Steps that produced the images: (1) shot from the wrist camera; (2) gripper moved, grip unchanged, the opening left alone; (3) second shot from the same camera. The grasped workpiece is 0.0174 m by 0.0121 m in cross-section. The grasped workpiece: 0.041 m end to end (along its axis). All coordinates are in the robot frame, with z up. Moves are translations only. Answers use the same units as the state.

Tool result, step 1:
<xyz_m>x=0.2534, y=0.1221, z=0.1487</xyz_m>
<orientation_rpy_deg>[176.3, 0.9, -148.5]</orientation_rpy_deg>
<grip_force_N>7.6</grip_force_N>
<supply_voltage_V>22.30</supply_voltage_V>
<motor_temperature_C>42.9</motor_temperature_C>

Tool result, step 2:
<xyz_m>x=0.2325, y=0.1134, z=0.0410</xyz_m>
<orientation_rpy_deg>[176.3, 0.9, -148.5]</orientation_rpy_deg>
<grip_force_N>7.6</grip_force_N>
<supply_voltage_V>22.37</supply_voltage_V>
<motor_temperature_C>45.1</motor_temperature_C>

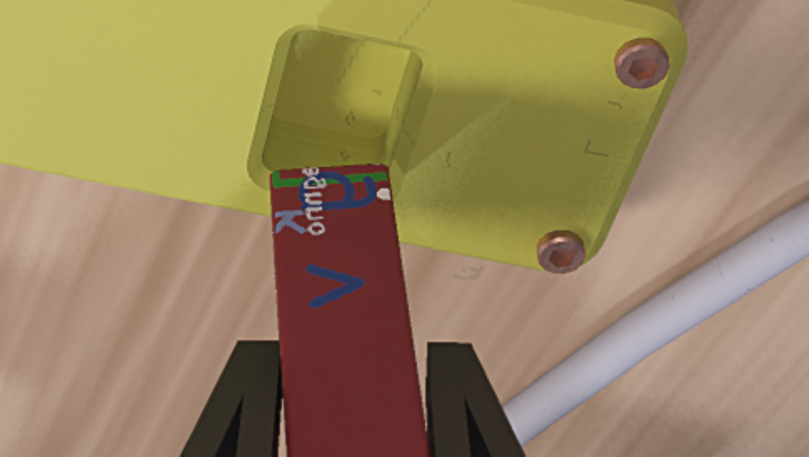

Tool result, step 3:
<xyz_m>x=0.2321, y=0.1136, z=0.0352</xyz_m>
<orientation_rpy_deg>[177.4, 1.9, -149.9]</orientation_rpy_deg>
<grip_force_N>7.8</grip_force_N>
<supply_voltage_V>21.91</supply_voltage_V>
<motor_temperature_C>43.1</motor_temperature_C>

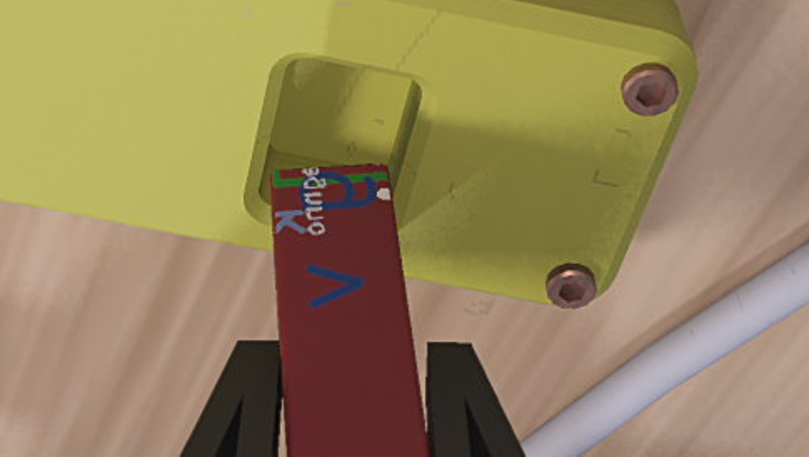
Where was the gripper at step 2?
x=0.2325, y=0.1134, z=0.0410
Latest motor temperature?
43.1 C
